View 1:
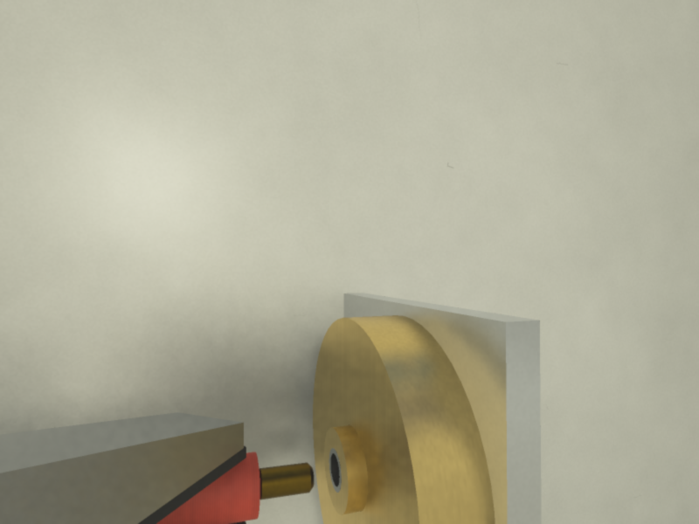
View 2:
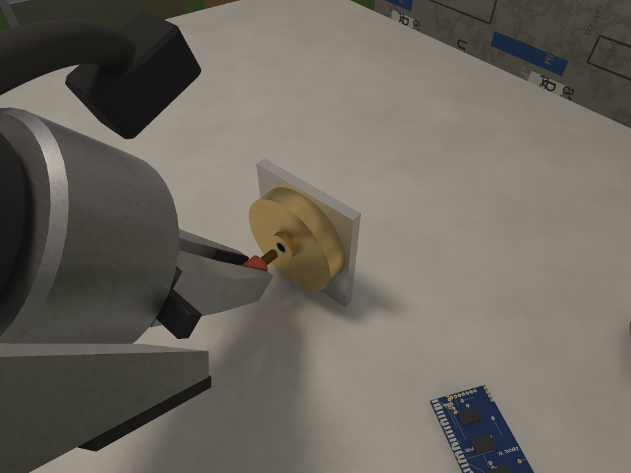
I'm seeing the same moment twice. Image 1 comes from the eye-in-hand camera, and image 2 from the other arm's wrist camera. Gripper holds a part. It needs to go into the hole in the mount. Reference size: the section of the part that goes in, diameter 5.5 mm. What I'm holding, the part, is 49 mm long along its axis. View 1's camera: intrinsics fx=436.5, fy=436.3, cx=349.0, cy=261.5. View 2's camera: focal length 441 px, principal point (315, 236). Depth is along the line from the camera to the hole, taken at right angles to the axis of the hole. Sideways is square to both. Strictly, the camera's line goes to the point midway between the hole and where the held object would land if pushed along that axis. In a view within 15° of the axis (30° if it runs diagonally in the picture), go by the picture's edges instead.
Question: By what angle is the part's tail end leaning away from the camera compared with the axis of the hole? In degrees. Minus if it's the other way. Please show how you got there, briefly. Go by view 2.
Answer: Tip at (275, 252)
10 mm back along its center line: (261, 263)
If it were straight, that would be at (262, 263)
The difference has a component of 0.1 px away from the camera
At about 0.75 px/mm, that's 0.1 / 0.75 = 0.1 mm
Its tail end leans asin(0.1 / 10) = 1° that way, so its tip points toward the camera
=> +1
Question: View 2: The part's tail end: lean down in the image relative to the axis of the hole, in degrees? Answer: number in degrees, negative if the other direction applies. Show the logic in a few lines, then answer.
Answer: Tip at (275, 252)
10 mm back along its center line: (261, 263)
If it were straight, that would be at (262, 263)
The difference has a component of 0.4 px up in the image
At about 1.86 px/mm, that's 0.4 / 1.86 = 0.2 mm
Its tail end leans asin(0.2 / 10) = 1° that way, so its tip points down in the image
=> -1
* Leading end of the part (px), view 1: (311, 476)
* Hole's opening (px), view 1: (335, 469)
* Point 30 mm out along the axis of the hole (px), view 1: (177, 495)
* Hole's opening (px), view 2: (281, 247)
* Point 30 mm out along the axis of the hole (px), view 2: (241, 280)
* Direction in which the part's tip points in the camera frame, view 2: [0.67, -0.54, 0.50]
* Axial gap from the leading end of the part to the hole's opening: 5.1 mm
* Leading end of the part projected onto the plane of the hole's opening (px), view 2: (281, 247)
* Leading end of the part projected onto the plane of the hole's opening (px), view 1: (335, 472)
